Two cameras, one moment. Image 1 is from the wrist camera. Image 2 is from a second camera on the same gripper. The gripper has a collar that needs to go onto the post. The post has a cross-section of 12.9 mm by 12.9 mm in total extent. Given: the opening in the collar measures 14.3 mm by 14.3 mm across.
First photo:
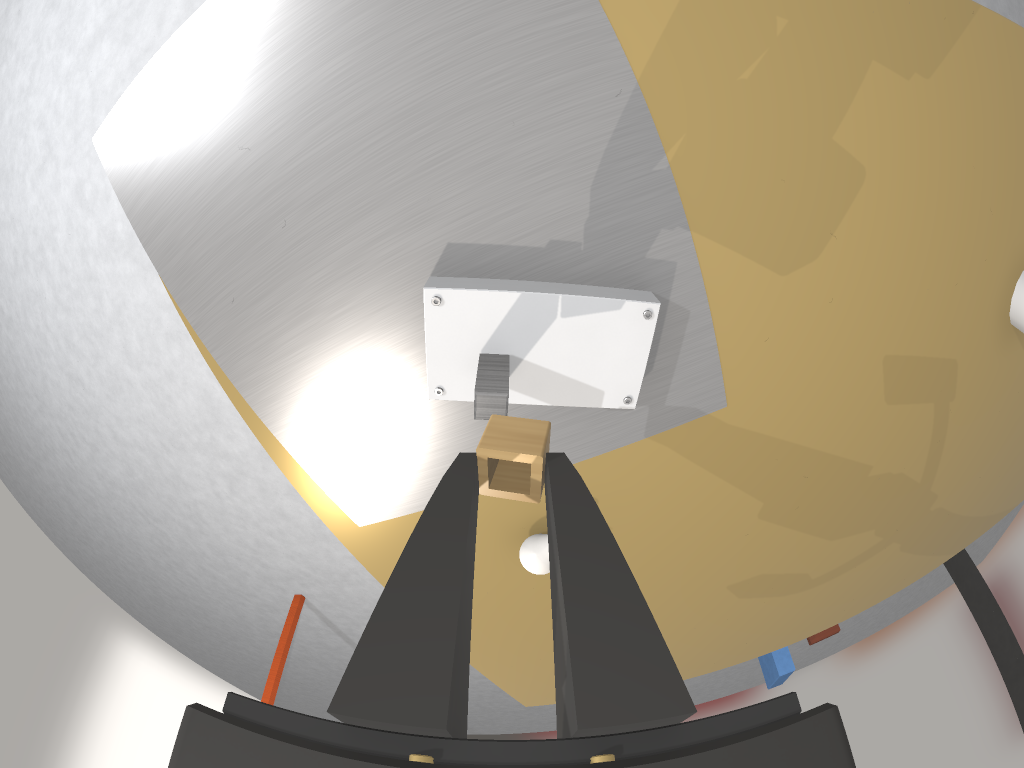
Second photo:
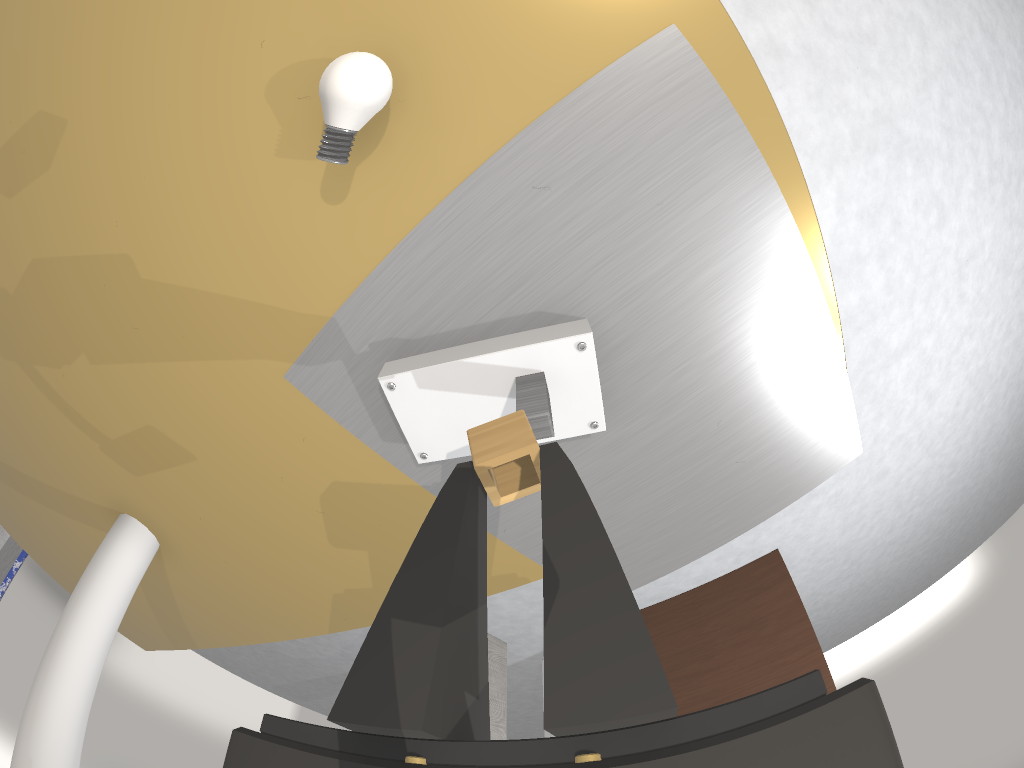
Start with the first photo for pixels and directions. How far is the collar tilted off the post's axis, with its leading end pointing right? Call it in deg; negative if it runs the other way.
12

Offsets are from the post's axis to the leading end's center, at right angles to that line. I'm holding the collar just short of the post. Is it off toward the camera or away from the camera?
It's off away from the camera.

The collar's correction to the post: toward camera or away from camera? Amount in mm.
Toward camera, 7 mm.

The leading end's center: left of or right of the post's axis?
right

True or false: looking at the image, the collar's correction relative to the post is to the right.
False

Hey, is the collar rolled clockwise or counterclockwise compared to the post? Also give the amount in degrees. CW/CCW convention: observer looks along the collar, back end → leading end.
counterclockwise, 3 degrees
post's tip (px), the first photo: [491, 407]
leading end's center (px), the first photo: [520, 441]
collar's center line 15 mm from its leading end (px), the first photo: [511, 468]
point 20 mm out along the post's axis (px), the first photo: [488, 442]
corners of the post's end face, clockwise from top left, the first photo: [476, 394], [506, 396], [505, 420], [476, 418]
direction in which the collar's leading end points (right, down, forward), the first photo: [0.21, -0.50, 0.84]
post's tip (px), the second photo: [535, 428]
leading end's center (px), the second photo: [503, 441]
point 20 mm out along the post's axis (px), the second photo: [538, 463]
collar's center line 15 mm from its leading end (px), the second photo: [512, 468]
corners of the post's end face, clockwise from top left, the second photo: [518, 420], [547, 415], [552, 436], [525, 441]
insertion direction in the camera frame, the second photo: [0.00, -0.54, 0.84]
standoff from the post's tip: 11 mm
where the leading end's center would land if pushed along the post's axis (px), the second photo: [504, 422]
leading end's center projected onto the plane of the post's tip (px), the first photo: [519, 422]
